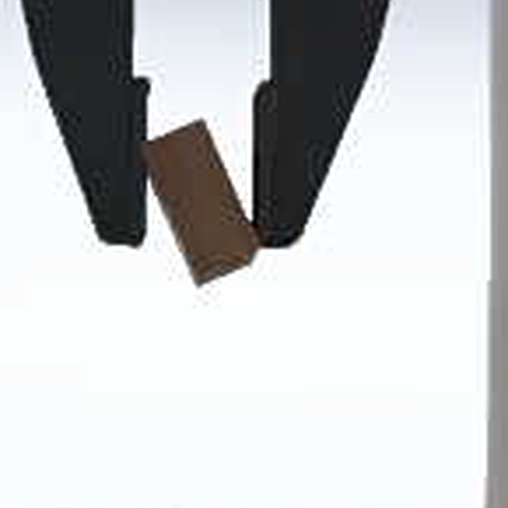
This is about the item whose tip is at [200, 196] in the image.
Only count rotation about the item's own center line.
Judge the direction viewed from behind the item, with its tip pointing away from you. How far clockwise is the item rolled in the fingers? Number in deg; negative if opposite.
25
